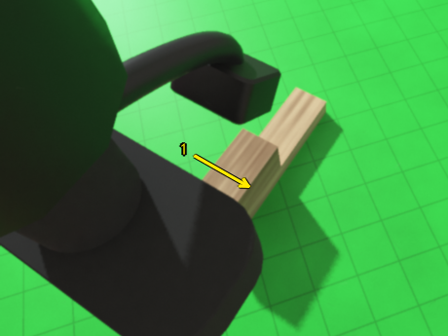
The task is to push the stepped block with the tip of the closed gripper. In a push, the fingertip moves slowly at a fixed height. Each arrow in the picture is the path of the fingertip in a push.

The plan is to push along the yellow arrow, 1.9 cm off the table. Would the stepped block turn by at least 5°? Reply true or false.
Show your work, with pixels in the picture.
The push goes from (195, 156) to (248, 186).
In the picture, it goes mostly right.
The center of mass is at (256, 165).
The push's line passes below the center of mass.
Pushing right, below the center of mass, turns it counterclockwise.
Answer: true
